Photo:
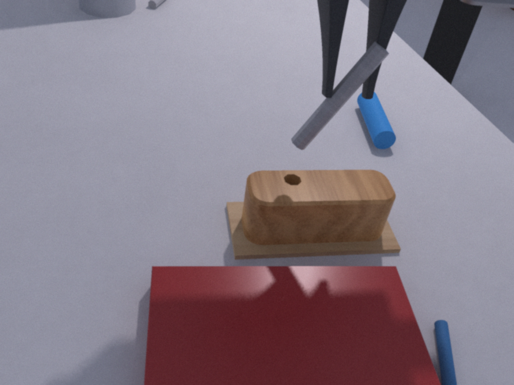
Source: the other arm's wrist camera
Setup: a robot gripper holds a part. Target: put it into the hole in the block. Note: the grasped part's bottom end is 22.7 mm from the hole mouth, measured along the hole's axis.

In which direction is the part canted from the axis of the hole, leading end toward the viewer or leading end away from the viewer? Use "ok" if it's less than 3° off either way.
toward
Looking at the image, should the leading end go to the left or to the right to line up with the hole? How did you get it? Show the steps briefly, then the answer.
Leading end at (297, 144), hole at (292, 179)
Gap along the axis ≈ 22.7 mm
Pushed straight in, it lands at (290, 178)
Its miss has a component of 2.1 px to the left
Scale that way ≈ 1.85 px/mm
Offset = 2.1 / 1.85 = 1.1 mm
Answer: right
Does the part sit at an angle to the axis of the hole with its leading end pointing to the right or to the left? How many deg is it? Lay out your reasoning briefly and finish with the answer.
Leading end at (297, 144)
50 mm back along its center line: (363, 68)
If it were straight, that would be at (315, 54)
The difference has a component of 50.5 px to the right
At about 2.18 px/mm, that's 50.5 / 2.18 = 23.2 mm
Its top leans asin(23.2 / 50) = 28° that way, so its leading end points to the left
Answer: left, 28°
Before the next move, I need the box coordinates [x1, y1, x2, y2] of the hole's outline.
[283, 174, 301, 185]
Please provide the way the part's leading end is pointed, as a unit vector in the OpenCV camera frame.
[-0.59, 0.67, 0.46]
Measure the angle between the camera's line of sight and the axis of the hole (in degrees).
51°
